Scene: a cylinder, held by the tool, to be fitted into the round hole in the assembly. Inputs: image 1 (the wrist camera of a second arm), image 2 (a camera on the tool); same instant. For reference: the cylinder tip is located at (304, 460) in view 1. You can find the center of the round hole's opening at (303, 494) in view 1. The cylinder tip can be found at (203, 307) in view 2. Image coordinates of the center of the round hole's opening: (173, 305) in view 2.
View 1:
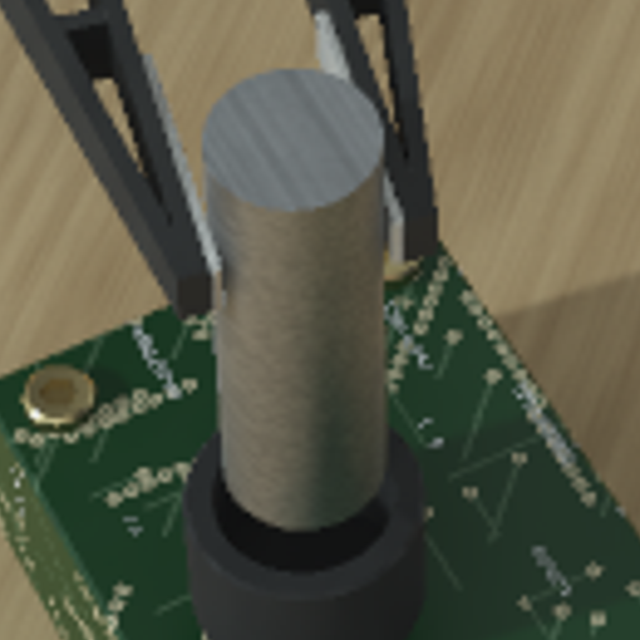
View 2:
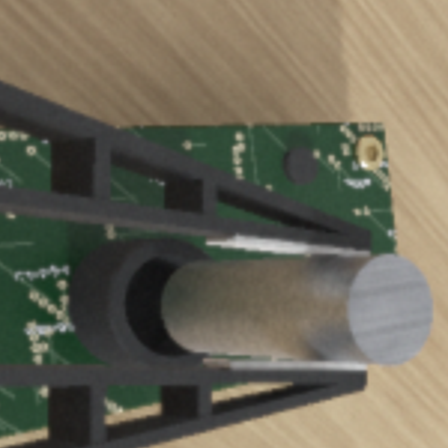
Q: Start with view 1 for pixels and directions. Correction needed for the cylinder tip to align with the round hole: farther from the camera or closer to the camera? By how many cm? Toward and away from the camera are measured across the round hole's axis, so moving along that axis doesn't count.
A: farther, 0.1 cm
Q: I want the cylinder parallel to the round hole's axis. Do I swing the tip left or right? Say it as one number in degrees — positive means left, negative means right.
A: -1
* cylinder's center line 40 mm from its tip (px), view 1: (293, 146)
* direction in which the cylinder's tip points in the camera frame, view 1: [-0.02, 0.66, 0.75]
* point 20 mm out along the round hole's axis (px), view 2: (249, 308)
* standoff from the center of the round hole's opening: 0.6 cm
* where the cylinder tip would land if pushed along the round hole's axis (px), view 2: (180, 306)
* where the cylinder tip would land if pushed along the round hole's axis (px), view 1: (307, 505)
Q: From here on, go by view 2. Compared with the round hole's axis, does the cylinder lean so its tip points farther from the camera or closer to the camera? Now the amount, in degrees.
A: closer, 1 degree
